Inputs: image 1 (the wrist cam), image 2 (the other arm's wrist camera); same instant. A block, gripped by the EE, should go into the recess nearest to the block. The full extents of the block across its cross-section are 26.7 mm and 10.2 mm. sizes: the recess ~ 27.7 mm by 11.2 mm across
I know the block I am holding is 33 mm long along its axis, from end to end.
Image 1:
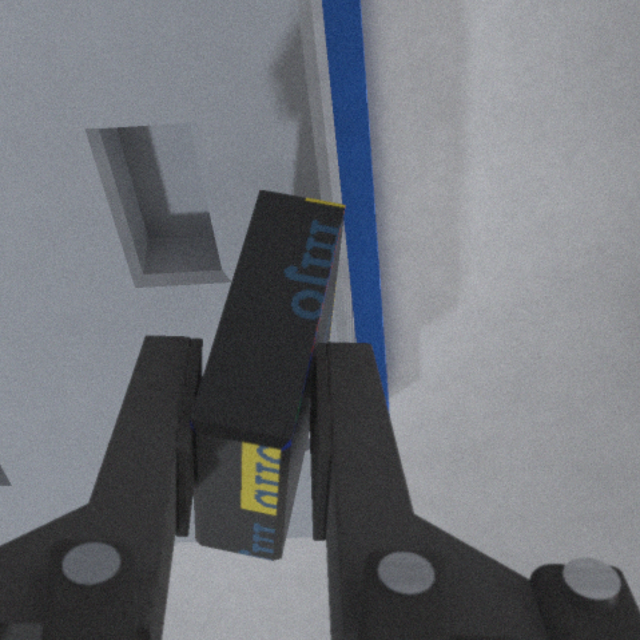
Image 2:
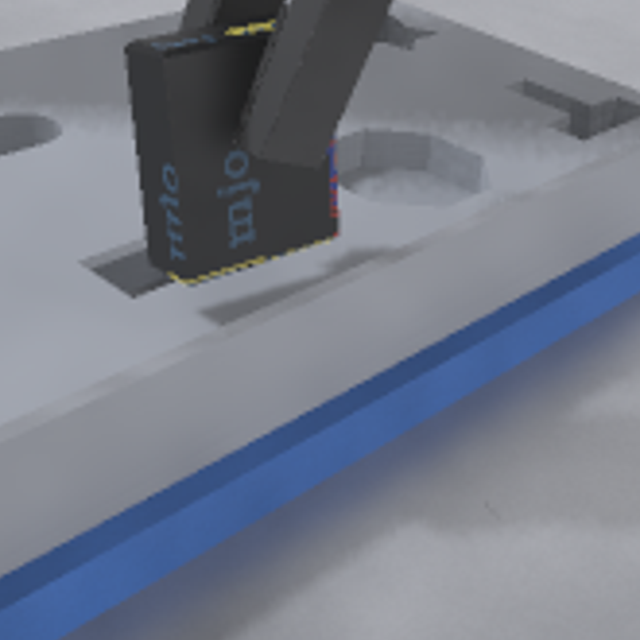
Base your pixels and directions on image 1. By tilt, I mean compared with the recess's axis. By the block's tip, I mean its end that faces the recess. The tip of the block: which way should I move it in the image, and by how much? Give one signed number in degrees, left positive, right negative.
11°
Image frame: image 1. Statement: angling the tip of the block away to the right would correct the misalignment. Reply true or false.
false
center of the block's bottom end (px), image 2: (246, 255)
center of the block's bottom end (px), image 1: (298, 263)
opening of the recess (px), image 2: (181, 250)
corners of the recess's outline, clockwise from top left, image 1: (97, 135), (188, 129), (221, 277), (142, 281)
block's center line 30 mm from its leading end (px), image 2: (230, 52)
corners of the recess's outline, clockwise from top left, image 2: (88, 262), (223, 213), (269, 238), (134, 292)
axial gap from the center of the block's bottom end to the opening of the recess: 8.0 mm
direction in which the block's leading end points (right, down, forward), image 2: [0.04, 0.93, 0.37]
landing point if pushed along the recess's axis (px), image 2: (243, 301)
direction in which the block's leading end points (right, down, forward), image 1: [0.19, -0.72, 0.67]
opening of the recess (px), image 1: (163, 211)
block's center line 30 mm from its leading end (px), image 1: (244, 474)
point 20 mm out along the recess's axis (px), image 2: (185, 134)
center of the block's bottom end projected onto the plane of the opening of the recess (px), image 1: (299, 217)
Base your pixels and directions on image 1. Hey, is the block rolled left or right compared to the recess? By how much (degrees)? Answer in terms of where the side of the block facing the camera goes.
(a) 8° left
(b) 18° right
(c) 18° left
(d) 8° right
d
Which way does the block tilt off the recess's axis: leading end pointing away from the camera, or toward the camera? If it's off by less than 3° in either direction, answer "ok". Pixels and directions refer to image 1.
ok
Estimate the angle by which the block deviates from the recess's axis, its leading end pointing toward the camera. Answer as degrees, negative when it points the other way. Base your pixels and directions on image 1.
2
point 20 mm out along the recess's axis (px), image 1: (147, 334)
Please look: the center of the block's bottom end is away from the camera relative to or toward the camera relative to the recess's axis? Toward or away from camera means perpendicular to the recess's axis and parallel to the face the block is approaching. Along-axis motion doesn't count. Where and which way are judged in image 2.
toward
